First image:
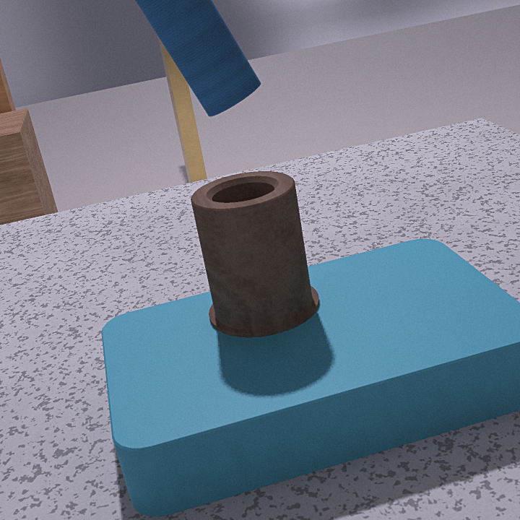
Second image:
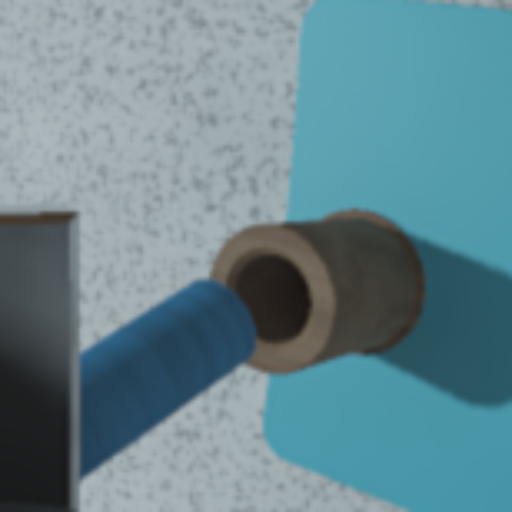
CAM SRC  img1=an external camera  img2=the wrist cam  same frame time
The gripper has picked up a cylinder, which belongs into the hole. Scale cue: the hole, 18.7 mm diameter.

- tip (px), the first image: (234, 99)
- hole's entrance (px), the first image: (242, 188)
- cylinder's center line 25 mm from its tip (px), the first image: (183, 16)
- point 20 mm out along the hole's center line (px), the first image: (230, 122)
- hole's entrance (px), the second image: (268, 300)
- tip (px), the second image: (219, 321)
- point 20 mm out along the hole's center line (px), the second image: (209, 312)
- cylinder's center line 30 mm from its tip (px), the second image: (91, 407)
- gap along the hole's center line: 27.8 mm
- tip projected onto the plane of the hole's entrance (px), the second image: (301, 303)
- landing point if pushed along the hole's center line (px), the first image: (251, 195)

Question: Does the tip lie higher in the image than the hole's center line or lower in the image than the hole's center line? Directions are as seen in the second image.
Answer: lower

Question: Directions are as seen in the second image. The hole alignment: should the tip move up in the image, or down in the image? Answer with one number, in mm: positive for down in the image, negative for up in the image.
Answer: -2.0

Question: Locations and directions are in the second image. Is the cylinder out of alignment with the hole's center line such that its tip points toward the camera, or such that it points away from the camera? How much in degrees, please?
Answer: toward, 14.2°

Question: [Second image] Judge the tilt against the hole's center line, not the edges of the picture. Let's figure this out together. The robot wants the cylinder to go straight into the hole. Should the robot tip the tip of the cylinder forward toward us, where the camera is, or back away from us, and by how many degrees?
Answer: Back away from us, 14.2 degrees.

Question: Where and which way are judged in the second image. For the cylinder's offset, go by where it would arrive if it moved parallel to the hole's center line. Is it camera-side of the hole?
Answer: Yes.

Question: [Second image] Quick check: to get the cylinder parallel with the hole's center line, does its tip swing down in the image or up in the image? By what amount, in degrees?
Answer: down, 16.7°

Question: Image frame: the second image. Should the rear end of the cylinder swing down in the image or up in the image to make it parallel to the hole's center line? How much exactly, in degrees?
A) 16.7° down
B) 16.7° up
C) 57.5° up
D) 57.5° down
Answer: B

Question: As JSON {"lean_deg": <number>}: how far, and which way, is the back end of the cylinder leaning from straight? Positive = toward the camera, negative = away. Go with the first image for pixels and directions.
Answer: {"lean_deg": -2.6}

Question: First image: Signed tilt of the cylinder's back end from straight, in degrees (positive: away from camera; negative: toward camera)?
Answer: +2.6°
